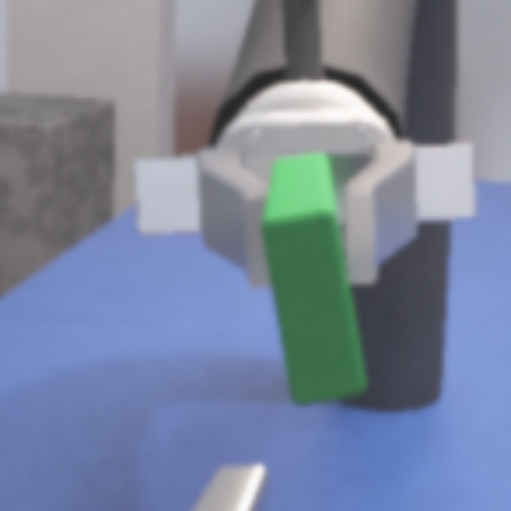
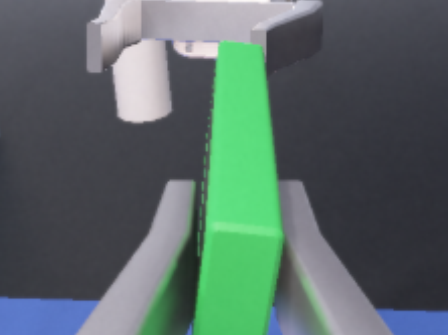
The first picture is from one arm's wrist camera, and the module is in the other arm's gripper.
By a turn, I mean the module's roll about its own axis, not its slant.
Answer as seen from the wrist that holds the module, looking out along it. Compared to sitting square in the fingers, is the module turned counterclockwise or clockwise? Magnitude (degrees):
7° clockwise
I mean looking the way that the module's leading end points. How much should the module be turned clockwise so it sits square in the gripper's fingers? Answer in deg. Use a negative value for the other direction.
-7
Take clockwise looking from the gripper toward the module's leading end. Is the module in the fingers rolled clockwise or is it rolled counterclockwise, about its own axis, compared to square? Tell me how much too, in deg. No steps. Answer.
7° clockwise
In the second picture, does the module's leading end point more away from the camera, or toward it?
Away
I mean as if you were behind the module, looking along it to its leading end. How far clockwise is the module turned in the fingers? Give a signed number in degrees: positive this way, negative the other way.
7
